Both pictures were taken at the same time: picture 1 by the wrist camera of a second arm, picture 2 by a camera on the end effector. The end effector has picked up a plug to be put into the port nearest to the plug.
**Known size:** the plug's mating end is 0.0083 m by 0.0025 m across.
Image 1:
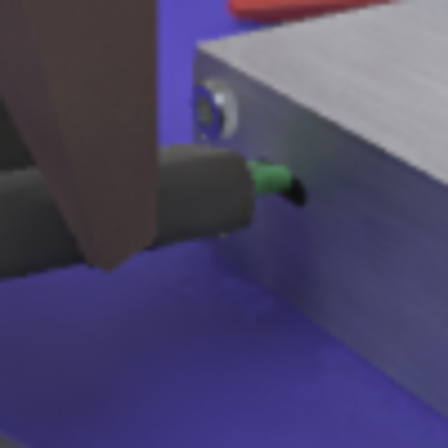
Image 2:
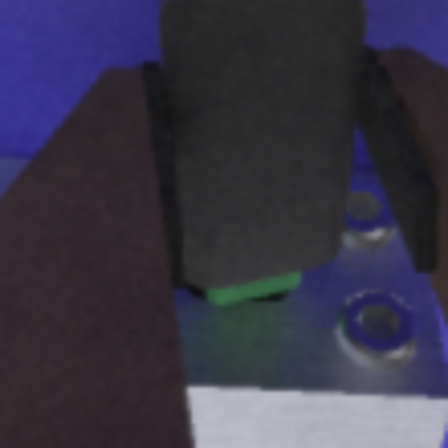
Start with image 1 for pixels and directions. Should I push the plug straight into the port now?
Not yet. Swing the plug's tail end 3 degrees toward the bottom of the picture and 6 degrees further from the camera, pivoting on its tip. Twist it 15 degrees clockwise, as seen from its tail end. Shift the plug 1.1 mm toward the bottom of the picture and 0.8 mm nearer to the camera. Then push it straight in.
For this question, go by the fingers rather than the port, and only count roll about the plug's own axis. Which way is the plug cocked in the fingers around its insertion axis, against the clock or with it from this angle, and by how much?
Against the clock, 10°
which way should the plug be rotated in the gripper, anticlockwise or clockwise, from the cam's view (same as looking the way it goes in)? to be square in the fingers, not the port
clockwise
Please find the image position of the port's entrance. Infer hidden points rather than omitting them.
[280, 182]
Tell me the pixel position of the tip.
[267, 175]
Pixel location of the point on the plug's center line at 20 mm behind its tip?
[107, 205]
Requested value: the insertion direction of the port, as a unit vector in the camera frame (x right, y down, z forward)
[0.87, -0.19, 0.45]
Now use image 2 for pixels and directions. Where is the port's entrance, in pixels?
[236, 285]
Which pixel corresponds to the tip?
[253, 285]
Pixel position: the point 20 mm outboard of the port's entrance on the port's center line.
[256, 122]
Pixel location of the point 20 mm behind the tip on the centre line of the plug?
[258, 140]
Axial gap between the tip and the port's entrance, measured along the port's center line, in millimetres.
0.8 mm
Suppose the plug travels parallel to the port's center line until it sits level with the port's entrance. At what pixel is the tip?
[252, 291]
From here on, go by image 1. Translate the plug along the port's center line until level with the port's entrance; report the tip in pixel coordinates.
[273, 173]
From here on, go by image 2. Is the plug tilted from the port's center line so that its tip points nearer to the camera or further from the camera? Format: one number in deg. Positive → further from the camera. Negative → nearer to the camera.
+6
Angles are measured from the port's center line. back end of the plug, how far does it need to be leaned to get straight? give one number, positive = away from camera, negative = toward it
+6°
